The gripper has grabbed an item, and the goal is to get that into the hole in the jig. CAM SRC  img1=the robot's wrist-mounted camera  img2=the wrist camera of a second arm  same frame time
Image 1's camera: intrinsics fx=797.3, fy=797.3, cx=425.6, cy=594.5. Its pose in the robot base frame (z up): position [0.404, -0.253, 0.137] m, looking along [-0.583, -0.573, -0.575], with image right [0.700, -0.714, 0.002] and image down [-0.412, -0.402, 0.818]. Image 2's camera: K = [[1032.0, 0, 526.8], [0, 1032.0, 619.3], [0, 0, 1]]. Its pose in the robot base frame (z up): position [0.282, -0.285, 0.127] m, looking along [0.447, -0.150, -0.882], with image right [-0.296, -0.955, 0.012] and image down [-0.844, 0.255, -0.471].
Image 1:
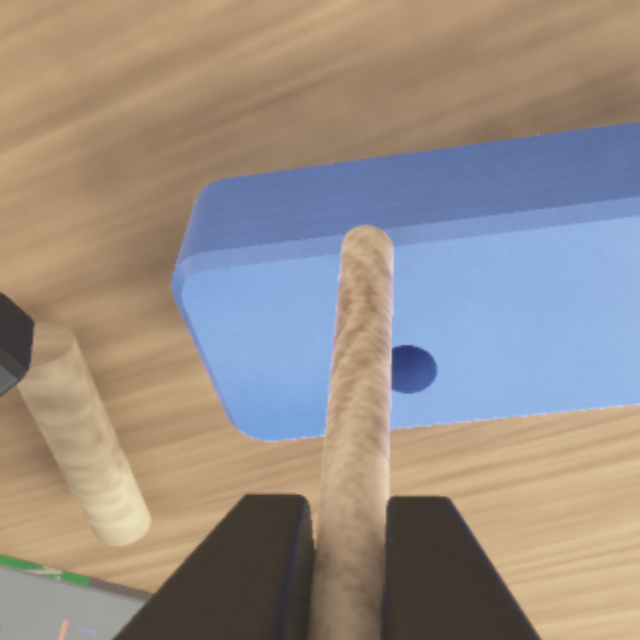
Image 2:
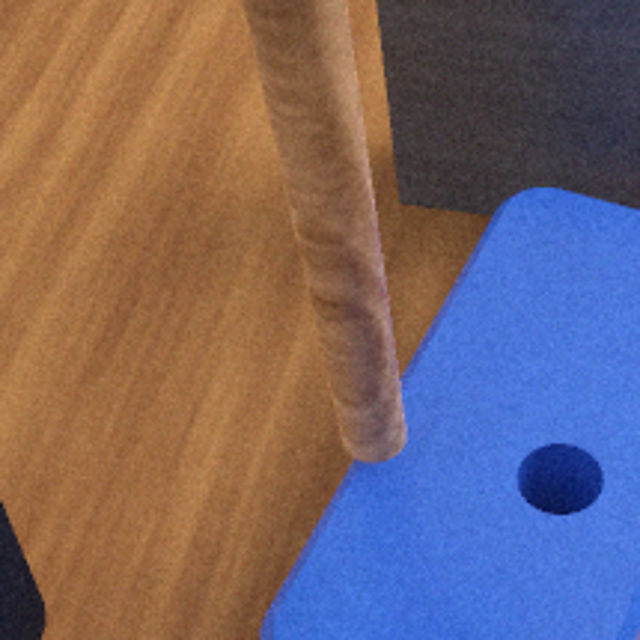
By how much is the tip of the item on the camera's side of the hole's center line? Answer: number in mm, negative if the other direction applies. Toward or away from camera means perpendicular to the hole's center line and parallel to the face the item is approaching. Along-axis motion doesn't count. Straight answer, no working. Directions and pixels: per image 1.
+20.0
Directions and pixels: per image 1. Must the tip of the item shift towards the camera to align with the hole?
no
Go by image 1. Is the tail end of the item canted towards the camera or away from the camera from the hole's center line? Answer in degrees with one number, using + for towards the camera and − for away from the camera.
0
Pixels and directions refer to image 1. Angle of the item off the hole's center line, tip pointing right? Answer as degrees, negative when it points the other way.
-1
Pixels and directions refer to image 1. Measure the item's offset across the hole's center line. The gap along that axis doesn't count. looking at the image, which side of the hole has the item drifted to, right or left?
left
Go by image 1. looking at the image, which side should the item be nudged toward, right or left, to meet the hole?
right
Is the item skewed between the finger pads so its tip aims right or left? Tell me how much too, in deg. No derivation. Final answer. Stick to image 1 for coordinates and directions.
left, 1°
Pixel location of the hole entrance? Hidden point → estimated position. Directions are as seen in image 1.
(407, 370)
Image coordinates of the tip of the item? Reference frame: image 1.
(367, 250)
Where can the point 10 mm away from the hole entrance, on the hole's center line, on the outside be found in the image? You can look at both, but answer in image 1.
(406, 413)
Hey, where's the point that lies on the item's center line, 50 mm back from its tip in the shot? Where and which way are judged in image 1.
(352, 532)
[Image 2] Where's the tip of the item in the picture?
(374, 437)
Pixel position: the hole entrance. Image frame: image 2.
(560, 478)
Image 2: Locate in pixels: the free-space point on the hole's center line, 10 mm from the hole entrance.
(564, 419)
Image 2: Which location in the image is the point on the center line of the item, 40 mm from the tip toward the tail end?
(313, 103)
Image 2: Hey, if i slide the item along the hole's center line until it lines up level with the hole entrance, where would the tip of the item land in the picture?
(374, 438)
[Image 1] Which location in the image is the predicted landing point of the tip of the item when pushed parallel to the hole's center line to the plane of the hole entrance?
(367, 249)
